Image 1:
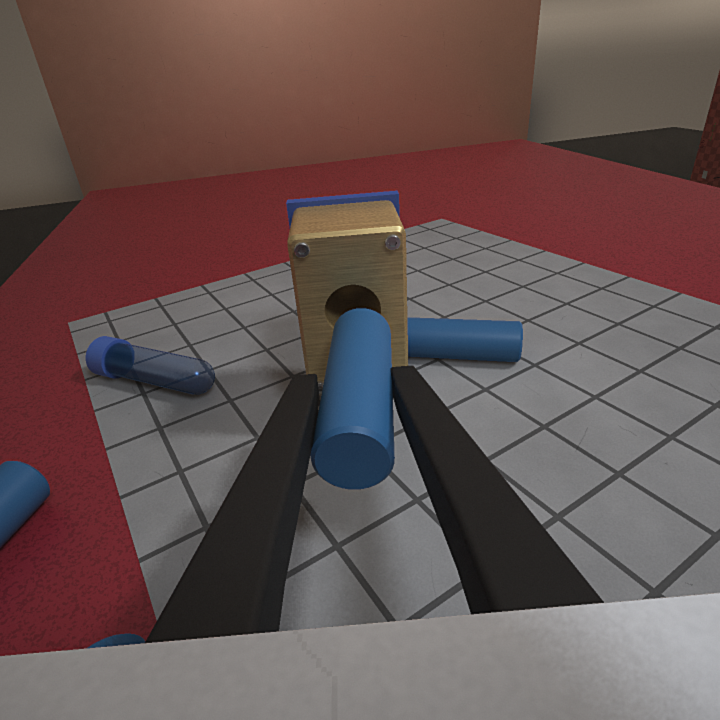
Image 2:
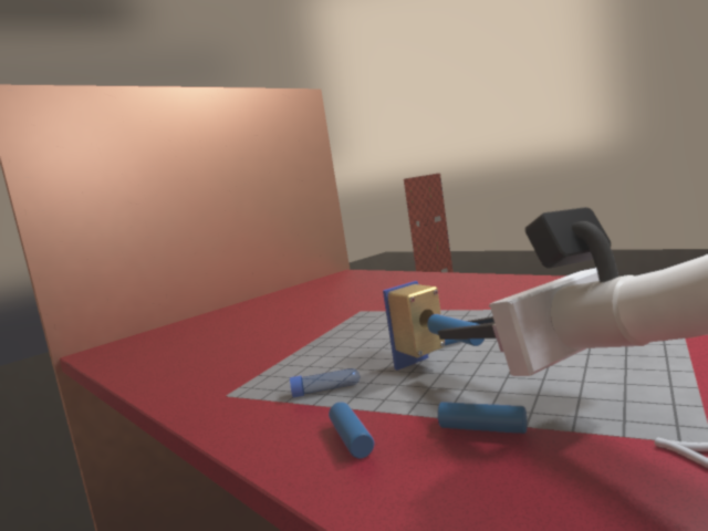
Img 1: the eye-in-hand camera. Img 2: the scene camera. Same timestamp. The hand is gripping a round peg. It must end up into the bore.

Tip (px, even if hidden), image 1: (361, 333)
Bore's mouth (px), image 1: (352, 310)
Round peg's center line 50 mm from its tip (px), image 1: (356, 407)
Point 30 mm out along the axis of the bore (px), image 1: (356, 347)
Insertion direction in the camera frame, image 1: [-0.05, -0.51, 0.86]
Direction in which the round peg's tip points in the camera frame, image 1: [0.05, -0.50, 0.86]
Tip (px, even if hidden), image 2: (435, 323)
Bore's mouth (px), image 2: (427, 318)
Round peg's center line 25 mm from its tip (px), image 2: (448, 327)
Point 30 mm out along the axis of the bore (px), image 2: (444, 322)
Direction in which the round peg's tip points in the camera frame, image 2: [-0.43, -0.05, 0.90]
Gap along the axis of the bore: 10.1 mm
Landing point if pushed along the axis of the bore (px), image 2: (429, 322)
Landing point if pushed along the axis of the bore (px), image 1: (360, 321)

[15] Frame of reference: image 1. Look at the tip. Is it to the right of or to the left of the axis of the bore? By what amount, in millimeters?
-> Right, 2.6 mm

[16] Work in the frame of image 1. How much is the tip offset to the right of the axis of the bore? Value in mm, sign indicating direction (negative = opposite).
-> +2.6

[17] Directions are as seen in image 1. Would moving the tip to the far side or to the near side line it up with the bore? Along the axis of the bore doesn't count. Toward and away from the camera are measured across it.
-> Near side

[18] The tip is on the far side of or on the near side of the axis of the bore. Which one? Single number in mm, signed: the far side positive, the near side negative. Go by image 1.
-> +5.2

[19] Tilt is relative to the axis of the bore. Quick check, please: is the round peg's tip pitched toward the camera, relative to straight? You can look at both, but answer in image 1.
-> No

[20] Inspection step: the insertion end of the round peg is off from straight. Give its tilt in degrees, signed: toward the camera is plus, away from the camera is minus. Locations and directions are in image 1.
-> -1.5°

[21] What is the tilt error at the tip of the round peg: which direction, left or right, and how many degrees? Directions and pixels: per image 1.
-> Right, 5.4°

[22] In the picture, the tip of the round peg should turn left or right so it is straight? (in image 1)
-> left

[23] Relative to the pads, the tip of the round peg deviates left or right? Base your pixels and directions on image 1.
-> Right

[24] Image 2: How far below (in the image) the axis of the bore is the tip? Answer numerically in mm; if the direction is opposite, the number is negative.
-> +3.4

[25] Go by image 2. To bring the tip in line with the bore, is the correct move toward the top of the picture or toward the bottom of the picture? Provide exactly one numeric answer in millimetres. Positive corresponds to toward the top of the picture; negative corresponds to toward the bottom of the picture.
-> +3.4

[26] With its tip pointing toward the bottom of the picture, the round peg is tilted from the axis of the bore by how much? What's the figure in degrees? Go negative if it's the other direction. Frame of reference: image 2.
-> -1.2

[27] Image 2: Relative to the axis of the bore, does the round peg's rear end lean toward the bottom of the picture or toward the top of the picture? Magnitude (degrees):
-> Down, 1.2 degrees
